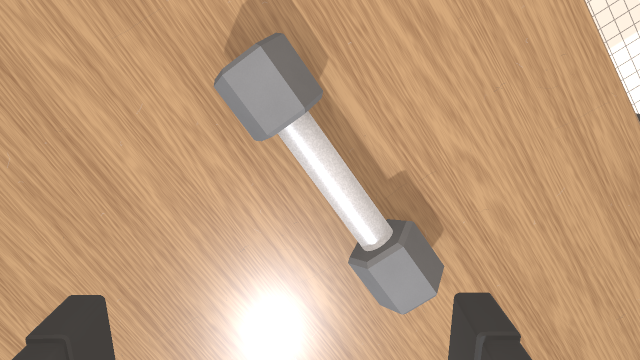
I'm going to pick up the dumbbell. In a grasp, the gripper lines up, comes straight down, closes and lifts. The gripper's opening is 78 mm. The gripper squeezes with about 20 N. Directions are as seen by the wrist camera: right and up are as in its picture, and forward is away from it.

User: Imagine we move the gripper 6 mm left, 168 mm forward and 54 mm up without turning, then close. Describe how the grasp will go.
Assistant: It slips out of the fingers as they lift.
